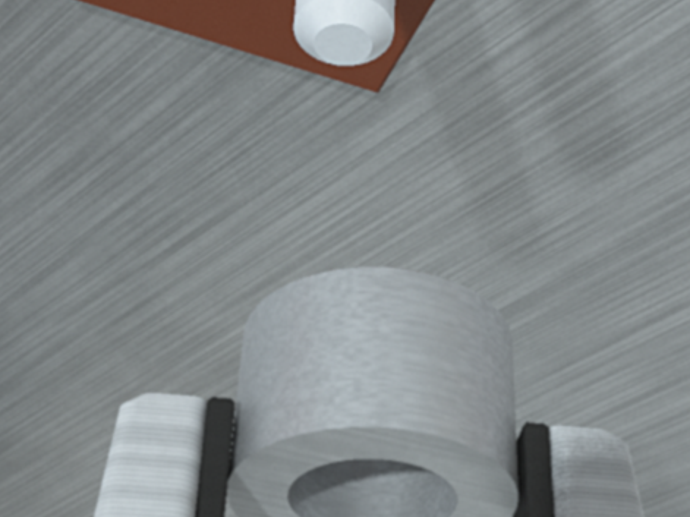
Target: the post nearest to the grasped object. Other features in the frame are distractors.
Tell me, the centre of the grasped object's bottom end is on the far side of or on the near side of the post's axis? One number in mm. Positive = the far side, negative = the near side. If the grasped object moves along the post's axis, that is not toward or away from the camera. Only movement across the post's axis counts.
1
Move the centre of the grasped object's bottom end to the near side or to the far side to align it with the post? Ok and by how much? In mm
1 mm to the near side
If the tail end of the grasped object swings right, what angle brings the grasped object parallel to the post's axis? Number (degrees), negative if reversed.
0
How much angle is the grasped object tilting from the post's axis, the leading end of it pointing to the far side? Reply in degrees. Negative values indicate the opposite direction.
0
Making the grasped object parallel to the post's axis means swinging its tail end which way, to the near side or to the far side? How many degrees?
0°
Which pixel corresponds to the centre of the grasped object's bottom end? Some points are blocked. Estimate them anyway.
[378, 344]
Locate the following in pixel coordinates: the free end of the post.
[343, 44]
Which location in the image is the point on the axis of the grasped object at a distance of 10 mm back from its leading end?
[374, 453]
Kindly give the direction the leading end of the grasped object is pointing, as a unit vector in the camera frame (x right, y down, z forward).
[0.01, -0.79, 0.61]
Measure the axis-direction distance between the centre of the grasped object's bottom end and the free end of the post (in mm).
33
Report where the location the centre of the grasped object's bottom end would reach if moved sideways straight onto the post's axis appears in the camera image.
[326, 335]
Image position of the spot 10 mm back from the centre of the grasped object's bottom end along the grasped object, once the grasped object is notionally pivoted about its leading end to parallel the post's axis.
[375, 453]
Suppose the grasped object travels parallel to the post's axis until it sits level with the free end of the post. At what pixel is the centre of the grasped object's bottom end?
[386, 54]
